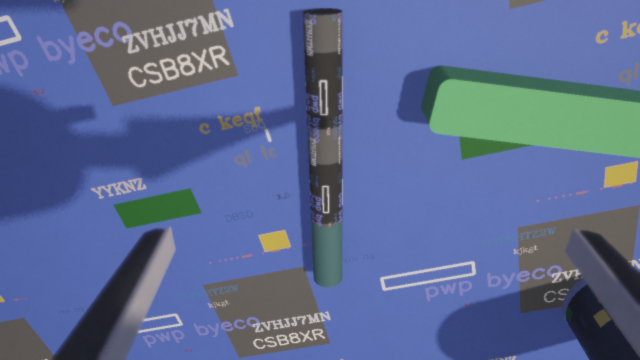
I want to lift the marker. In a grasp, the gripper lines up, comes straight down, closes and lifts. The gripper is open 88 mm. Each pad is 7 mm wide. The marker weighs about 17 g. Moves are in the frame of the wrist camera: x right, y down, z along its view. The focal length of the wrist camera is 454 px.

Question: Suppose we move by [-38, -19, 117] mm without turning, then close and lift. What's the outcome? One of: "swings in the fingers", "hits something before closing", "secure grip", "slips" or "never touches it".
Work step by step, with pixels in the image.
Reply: Open fingertips: [172, 167] and [355, 168]
Their height above the table: 7 mm
Way in: clear.
The fingers overlap it by 9 mm from their tips.
Width at the pads: 15 mm
Once gripped, the pads press on it head-on.
Weight: about 17 g
Center of mass: [325, 166], 1 mm horizontally from the middle of where it's gripped
The pads can hold that.
Answer: secure grip
